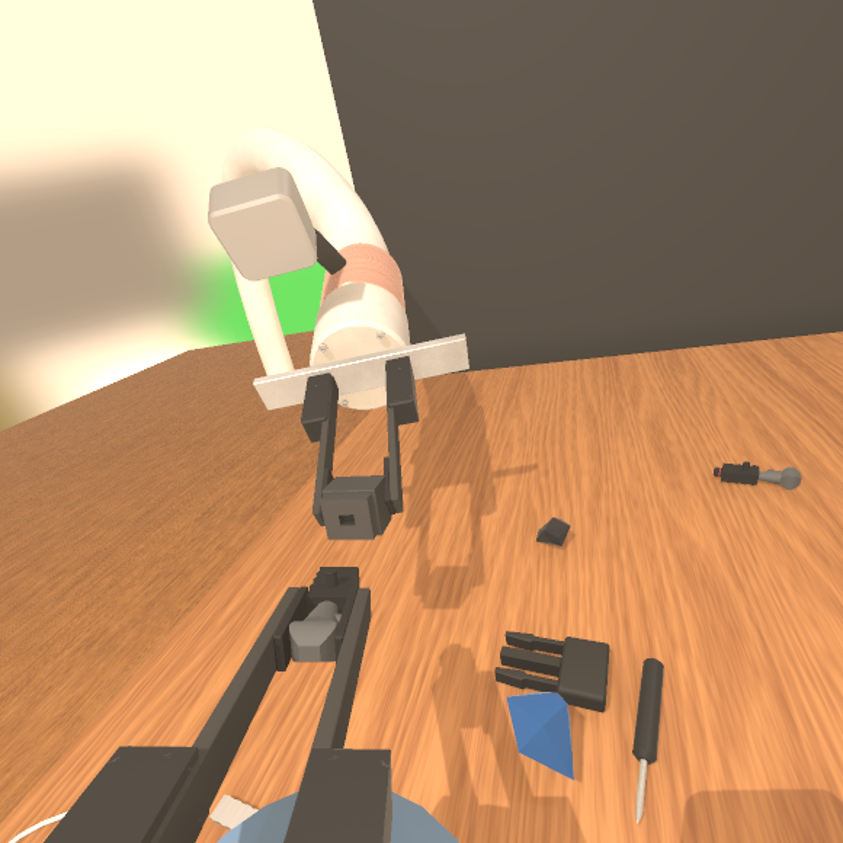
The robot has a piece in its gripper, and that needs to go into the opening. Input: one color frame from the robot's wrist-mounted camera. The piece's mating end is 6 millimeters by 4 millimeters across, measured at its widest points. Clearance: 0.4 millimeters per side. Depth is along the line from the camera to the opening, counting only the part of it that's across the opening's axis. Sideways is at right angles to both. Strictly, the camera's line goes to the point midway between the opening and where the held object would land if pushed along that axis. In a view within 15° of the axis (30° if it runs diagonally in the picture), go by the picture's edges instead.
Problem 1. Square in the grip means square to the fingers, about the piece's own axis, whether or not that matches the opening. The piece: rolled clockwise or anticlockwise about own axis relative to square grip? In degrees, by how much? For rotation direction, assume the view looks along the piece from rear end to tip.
Unclear from this view: probably between 6 degrees clockwise and 23 degrees anticlockwise. A closer look or another angle would help.

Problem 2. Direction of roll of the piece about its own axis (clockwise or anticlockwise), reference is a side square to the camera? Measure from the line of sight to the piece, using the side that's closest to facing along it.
anticlockwise

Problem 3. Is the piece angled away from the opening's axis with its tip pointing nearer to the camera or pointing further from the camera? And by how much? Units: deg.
further, 12 degrees

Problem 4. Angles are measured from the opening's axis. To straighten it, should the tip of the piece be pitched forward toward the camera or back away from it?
The tip should be pitched forward toward the camera.

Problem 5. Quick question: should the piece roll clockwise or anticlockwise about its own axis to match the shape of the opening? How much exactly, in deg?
Hard to tell from this view: somewhere between 9 degrees clockwise and 19 degrees anticlockwise. I'd look again from closer, or from another side.

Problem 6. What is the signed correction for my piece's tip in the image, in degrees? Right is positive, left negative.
5°

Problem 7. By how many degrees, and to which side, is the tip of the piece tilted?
5° to the left

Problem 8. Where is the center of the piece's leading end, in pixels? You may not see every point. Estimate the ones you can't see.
(342, 571)

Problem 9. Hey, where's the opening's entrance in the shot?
(346, 520)

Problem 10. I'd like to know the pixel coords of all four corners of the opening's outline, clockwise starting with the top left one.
(338, 515), (353, 514), (355, 525), (340, 525)

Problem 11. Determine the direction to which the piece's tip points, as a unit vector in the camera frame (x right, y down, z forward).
[0.02, -0.29, 0.96]

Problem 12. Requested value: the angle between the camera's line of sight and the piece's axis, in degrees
28 degrees

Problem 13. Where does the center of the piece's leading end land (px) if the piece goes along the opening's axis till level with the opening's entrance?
(366, 533)

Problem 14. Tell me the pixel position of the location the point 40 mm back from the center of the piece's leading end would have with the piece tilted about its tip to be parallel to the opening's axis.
(292, 648)
